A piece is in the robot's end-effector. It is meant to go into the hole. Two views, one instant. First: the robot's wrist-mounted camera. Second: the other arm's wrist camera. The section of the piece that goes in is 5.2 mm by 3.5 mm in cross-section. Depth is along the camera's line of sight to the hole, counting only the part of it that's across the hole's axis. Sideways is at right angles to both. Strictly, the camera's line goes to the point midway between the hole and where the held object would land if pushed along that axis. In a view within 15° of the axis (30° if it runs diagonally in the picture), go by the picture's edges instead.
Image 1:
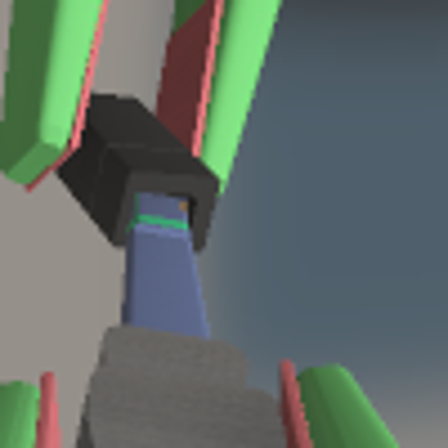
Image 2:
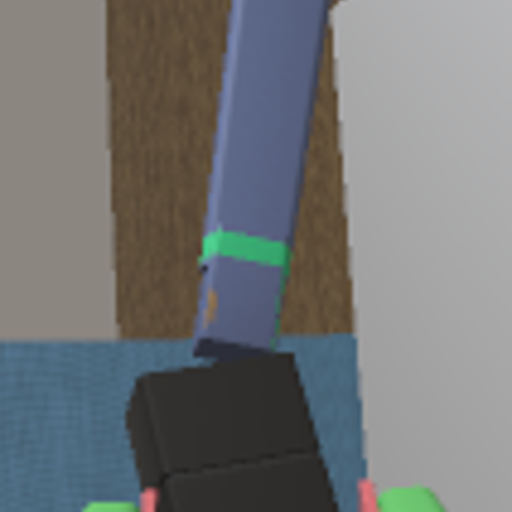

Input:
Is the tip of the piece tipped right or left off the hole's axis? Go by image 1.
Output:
Right

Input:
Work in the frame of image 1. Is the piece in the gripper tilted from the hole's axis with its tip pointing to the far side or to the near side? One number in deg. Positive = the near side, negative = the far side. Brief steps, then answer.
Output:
Tip at [157, 210]
30 mm back along its center line: [165, 346]
If it were straight, that would be at [293, 356]
The difference has a component of 76.3 px to the near side
At about 9.41 px/mm, that's 76.3 / 9.41 = 8.1 mm
Its back end leans asin(8.1 / 30) = 16° that way, so its tip points to the far side
Final answer: -16

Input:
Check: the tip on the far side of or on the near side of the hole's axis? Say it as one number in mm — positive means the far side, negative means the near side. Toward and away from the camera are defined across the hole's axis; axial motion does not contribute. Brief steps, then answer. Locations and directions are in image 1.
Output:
Image 1: tip at [157, 210], hole at [167, 213]
Image 2: tip at [233, 354], hole at [207, 387]
Let g be the gap along the axis, d the offset away from image 1's camera, and s the offset to the right in image 1
s ≈ -0.6 mm
In image 1 it looks -0.8 mm out along the axis: 0.56 g + 0.83 d = -0.8
In image 2 it looks 1.8 mm out along the axis: 0.94 g - 0.14 d + 0.3 s = 1.8
Solving: g = 1.8 mm, d = -2.2 mm
Final answer: -2.2

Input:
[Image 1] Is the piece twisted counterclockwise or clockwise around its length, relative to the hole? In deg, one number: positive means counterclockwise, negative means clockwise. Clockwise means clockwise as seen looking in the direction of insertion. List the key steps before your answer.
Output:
Across its tip, its midline runs from [131, 205] to [183, 215]
Matched to the hole, that would run from [131, 205] to [182, 215]
So it's rolled about 2° counterclockwise
Final answer: 2
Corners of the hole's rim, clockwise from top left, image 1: [145, 192], [198, 195], [188, 233], [135, 230]
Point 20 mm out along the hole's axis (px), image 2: [142, 129]
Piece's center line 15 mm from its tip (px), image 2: [259, 163]
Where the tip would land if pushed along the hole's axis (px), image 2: [239, 377]
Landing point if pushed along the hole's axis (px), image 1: [151, 203]
